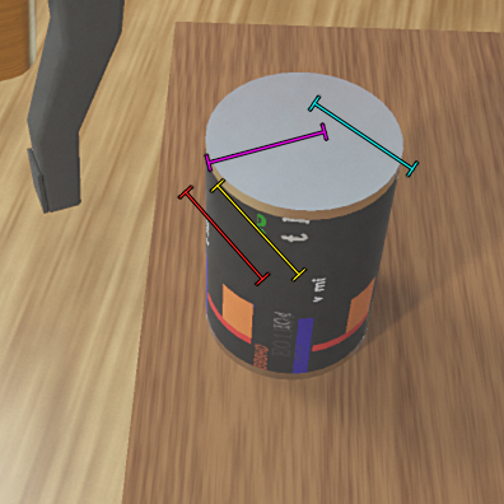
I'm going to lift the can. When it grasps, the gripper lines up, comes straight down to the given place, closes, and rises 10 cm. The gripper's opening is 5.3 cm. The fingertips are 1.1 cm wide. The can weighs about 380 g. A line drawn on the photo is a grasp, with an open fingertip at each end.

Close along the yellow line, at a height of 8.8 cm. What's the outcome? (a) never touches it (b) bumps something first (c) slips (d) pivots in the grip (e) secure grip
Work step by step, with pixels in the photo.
Open fingertips: (217, 185) and (299, 274)
Way in: a finger hits the can at (228, 140).
Answer: b
